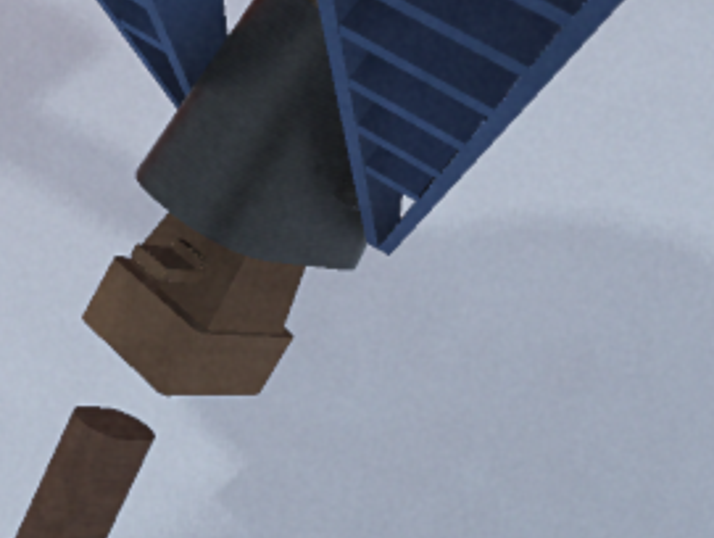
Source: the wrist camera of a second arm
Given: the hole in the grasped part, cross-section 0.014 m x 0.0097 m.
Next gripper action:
Swing the grasped part's back end 4° to the left and 6° further from the camera, pivoting on its leading end. Roll it 3° clockwise, as seen from its back end. Move the grasped part 3.1 mm to the left and 2.2 mm nearer to the camera. Then push it straight on.
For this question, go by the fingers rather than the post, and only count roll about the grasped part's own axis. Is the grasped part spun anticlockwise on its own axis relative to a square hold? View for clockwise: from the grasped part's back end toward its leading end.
no
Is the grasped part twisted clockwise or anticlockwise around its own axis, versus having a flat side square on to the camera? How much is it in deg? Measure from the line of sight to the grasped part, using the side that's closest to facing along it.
clockwise, 33°
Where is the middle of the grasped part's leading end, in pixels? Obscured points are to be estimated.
[171, 357]
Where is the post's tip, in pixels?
[114, 423]
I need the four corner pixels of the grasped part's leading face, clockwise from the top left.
[76, 316], [179, 322], [262, 396], [161, 397]
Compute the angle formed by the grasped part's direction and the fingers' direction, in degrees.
59°
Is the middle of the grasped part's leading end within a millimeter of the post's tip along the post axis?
no
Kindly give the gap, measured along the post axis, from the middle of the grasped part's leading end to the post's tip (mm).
10.9 mm
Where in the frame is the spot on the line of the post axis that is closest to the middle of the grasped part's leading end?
[148, 351]
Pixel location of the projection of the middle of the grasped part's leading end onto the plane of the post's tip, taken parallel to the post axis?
[137, 428]
